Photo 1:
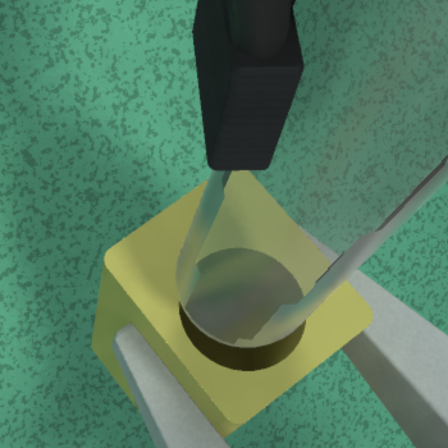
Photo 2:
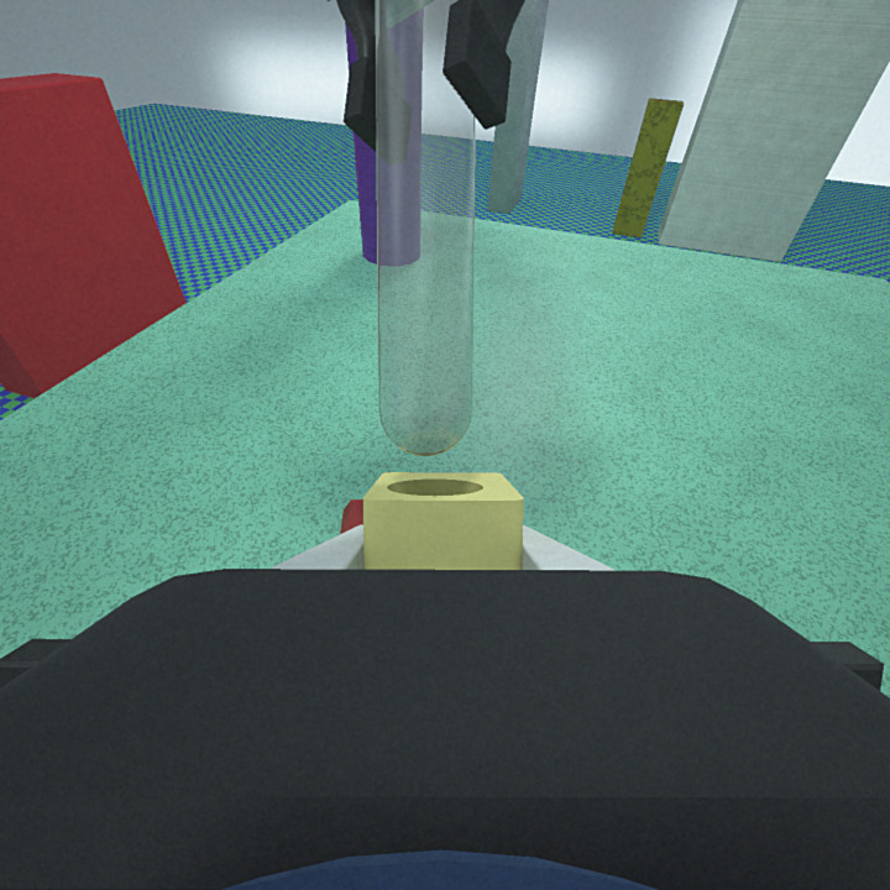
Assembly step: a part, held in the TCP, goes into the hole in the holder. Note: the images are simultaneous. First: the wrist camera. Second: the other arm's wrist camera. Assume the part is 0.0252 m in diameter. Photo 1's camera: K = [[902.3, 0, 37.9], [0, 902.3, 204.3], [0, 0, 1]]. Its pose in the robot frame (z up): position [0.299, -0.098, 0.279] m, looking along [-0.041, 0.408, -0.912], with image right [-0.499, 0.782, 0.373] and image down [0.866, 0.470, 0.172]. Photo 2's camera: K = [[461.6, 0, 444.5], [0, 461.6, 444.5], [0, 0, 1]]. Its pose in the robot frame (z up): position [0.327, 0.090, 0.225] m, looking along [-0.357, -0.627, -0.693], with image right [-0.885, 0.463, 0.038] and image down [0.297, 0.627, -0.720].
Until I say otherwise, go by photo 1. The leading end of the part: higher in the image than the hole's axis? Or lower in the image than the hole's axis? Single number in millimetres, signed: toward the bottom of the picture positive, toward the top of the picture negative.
-0.1
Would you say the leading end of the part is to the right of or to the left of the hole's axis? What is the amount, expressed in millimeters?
Left, 3.4 mm
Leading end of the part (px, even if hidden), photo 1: [233, 296]
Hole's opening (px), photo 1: [242, 307]
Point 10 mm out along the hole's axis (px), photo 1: [252, 294]
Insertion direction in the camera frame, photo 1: [0.02, 0.37, 0.93]
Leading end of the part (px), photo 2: [425, 455]
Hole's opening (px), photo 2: [435, 486]
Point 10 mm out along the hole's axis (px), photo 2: [435, 449]
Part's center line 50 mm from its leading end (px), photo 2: [425, 264]
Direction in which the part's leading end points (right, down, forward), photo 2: [0.00, 1.00, 0.09]
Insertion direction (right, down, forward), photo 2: [0.00, 1.00, 0.09]
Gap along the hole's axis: 8.3 mm
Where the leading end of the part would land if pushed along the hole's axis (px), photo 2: [425, 485]
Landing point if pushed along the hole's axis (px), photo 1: [225, 307]
